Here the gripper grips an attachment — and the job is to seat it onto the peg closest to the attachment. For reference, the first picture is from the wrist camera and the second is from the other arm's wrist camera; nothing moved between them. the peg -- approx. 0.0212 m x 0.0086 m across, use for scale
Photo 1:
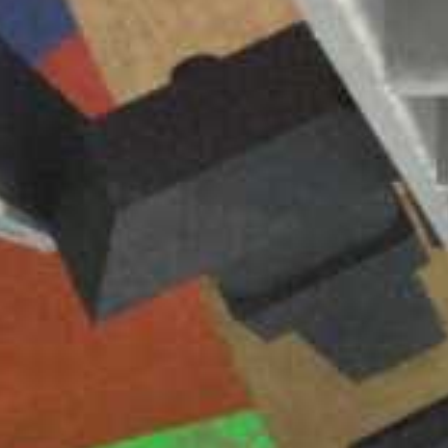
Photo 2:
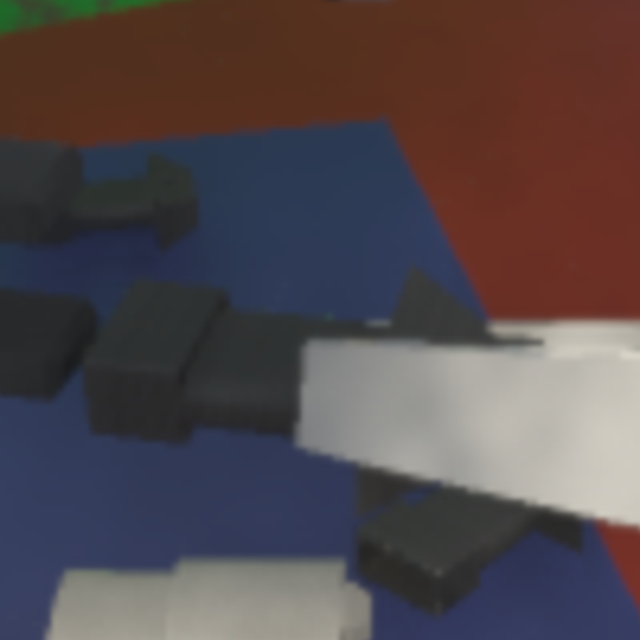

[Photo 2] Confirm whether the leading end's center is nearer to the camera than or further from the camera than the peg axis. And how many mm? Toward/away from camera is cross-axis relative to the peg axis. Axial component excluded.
0.0 mm
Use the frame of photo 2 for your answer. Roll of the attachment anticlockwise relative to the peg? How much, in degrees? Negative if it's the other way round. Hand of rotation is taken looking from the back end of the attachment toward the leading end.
0.0
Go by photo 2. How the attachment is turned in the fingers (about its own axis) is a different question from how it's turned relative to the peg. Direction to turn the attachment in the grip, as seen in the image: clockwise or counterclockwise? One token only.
clockwise
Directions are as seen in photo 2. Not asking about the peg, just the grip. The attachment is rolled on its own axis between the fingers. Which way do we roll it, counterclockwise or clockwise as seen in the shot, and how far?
Clockwise, 26.7°
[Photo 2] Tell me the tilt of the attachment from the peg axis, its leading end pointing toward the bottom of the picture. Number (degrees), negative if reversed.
0.2
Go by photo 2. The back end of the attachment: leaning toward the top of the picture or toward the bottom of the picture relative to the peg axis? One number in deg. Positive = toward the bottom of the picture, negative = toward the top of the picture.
-0.2
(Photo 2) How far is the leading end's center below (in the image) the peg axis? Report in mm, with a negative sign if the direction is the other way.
-0.1
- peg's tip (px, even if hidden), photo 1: [336, 270]
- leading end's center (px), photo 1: [328, 261]
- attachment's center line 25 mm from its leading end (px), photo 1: [288, 213]
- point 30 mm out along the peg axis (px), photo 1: [291, 214]
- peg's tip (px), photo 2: [80, 350]
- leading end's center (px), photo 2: [112, 353]
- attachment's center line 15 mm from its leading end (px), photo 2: [201, 364]
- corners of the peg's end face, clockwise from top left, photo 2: [97, 309], [100, 335], [61, 392], [58, 365]
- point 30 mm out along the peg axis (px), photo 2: [257, 371]
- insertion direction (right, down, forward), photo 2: [-0.97, -0.09, 0.21]
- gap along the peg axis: 5.7 mm
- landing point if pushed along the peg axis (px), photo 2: [80, 349]
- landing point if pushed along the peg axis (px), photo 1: [336, 271]
